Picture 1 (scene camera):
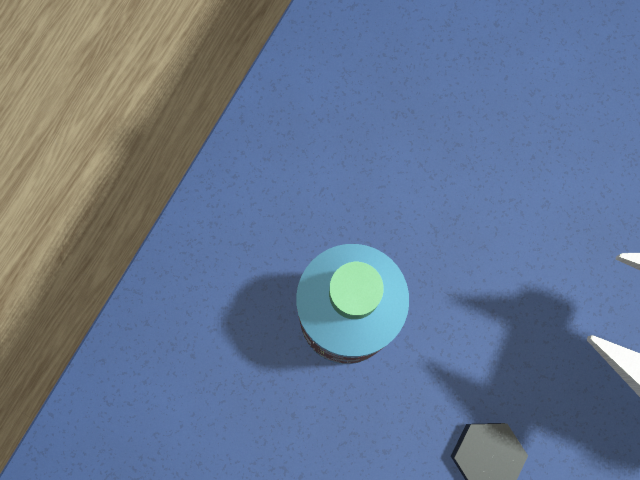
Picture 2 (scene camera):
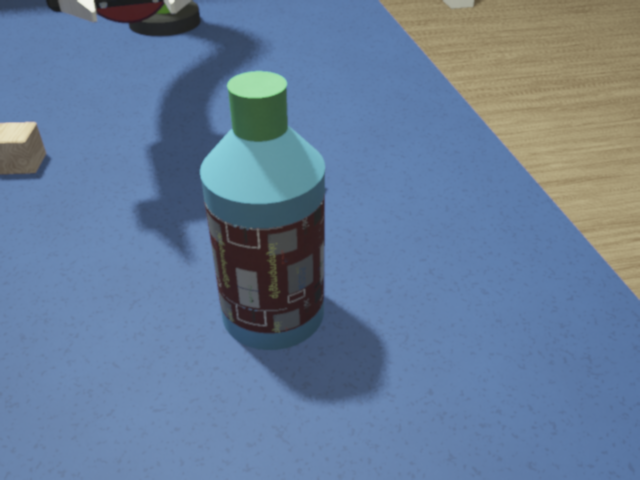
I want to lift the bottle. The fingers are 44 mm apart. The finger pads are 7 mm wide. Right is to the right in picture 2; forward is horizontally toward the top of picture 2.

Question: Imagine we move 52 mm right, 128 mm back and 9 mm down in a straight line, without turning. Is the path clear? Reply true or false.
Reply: false
